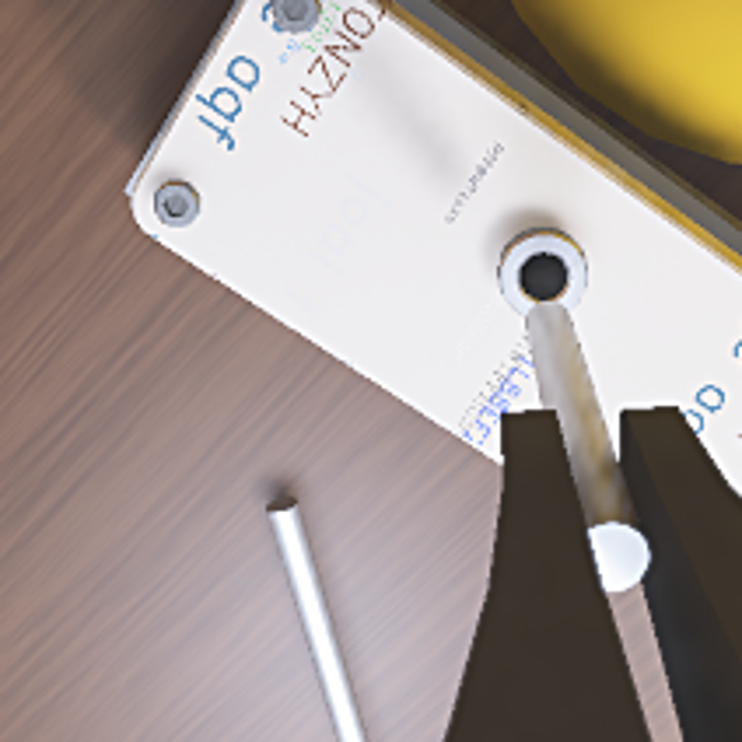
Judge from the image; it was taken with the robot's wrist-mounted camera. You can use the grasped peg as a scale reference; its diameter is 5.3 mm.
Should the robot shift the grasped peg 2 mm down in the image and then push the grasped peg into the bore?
Not yet. That move goes the wrong way. Shift the grasped peg 2 mm up in the image. Then guide it straight in.
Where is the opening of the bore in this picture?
(543, 277)
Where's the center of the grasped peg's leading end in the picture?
(548, 323)
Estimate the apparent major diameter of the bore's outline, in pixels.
49 px
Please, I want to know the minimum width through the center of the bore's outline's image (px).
48 px
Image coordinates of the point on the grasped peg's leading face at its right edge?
(572, 323)
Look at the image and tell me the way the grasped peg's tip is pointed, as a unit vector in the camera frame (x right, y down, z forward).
[-0.03, -0.40, 0.92]
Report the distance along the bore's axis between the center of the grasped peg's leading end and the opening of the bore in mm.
Can't tell exactly when looking along the axis: about 8 to 25 mm. A look from the side would settle it.
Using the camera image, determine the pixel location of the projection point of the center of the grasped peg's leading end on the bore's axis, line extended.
(548, 302)
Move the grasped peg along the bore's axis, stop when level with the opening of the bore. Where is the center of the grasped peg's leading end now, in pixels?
(543, 297)
